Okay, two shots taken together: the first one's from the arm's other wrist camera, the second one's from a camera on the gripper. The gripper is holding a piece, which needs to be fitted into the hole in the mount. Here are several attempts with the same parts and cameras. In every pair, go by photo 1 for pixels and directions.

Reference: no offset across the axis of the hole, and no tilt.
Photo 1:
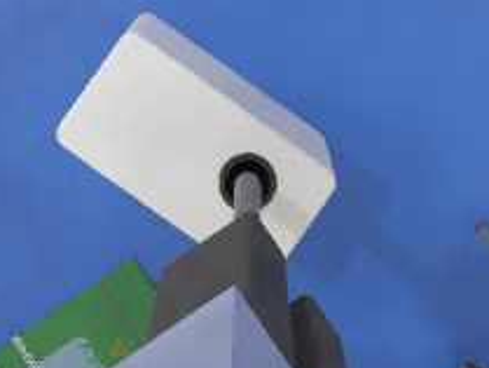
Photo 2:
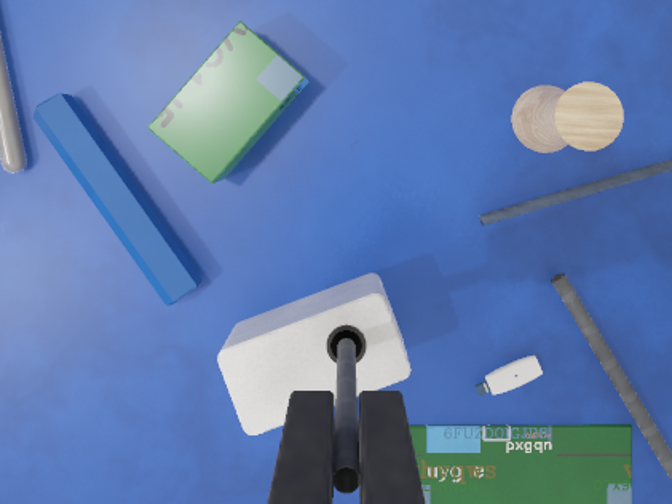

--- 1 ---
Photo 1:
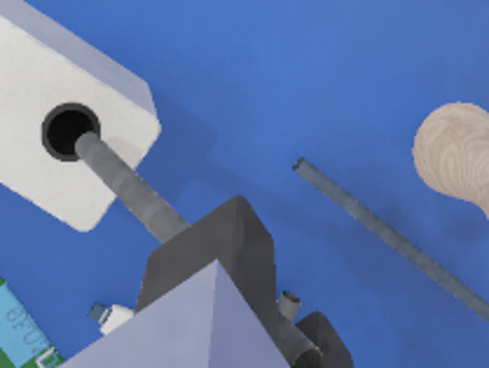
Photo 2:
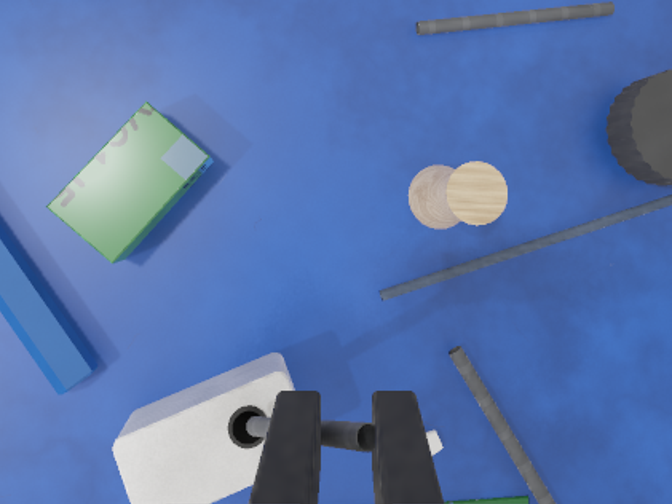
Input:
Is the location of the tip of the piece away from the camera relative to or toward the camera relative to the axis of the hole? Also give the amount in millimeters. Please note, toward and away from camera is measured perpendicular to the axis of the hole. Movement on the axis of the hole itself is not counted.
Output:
Away, 0.3 mm
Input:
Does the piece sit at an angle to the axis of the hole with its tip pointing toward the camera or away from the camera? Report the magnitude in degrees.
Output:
Toward, 5.9°
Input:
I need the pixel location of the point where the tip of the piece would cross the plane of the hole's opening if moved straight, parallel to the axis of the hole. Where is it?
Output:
(87, 132)
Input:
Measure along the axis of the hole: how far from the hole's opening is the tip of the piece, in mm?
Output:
9.0 mm
